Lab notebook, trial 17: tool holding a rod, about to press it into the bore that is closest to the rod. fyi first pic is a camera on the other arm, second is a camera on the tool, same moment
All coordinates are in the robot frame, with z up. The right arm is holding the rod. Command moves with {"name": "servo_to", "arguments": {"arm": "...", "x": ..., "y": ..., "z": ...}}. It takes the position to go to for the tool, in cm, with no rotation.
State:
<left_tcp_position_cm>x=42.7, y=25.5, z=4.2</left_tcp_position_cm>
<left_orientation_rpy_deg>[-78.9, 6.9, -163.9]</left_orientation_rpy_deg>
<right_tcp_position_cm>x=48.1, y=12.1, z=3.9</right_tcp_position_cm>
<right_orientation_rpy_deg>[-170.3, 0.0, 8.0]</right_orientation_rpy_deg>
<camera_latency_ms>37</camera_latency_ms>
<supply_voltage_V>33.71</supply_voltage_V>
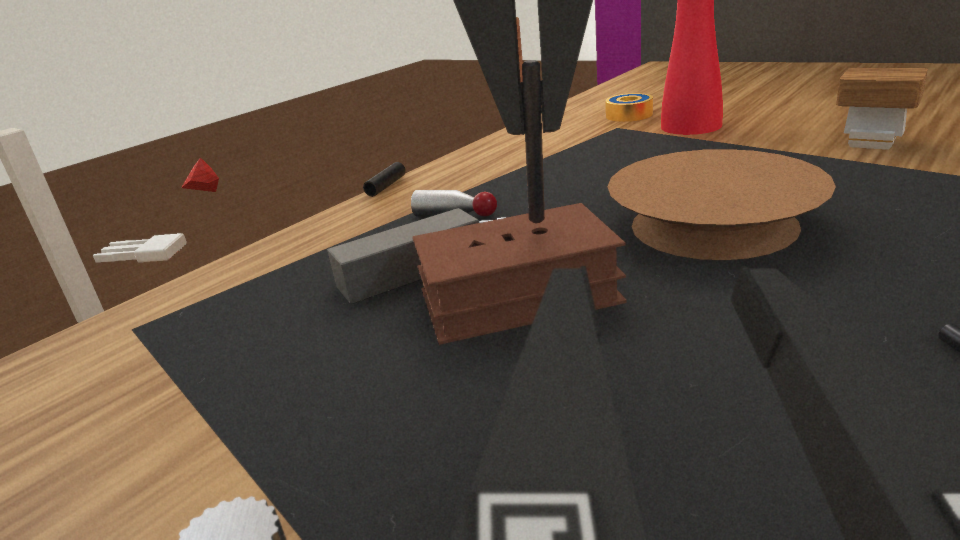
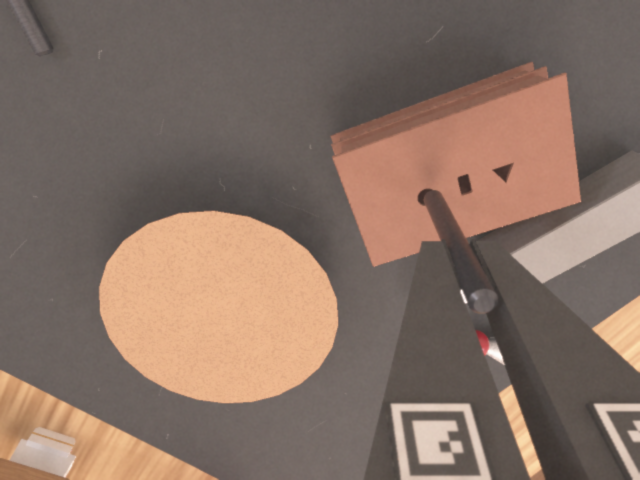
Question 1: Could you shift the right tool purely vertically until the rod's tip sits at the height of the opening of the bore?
{"name": "servo_to", "arguments": {"arm": "right", "x": 48.1, "y": 12.1, "z": 3.3}}
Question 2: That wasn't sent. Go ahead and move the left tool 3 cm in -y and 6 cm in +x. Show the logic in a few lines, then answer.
Now at x=42.7, y=25.5, z=4.2
Move by x=6.0, y=-3.0, z=0.0
x: 42.7 + 6.0 = 48.7
y: 25.5 - 3.0 = 22.5
z: 4.2 + 0.0 = 4.2
Answer: {"name": "servo_to", "arguments": {"arm": "left", "x": 48.7, "y": 22.5, "z": 4.2}}
